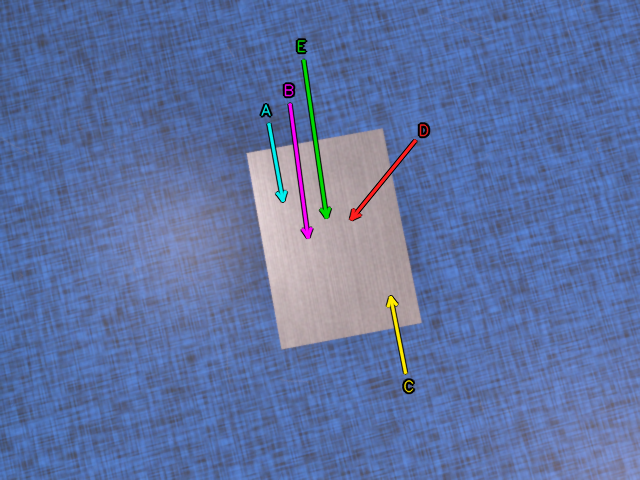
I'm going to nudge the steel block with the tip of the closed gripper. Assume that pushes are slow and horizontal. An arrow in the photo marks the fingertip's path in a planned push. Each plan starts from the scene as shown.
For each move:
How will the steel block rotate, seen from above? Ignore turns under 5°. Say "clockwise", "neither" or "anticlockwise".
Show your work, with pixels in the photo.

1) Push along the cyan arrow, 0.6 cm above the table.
Center of mass: (330, 243)
Path: (268, 124) to (282, 200)
Looking along the push, its line passes 1.7 cm right of the center of mass.
Pushing on the right turns it counterclockwise.
Answer: anticlockwise

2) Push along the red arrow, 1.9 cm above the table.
Center of mass: (330, 243)
Path: (415, 140) to (351, 218)
The line of the push goes through the center of mass.
The fingertip meets that side 40° from head-on, so it slides along it, and the force ends up right of the center of mass.
That turns it counterclockwise.
Answer: anticlockwise
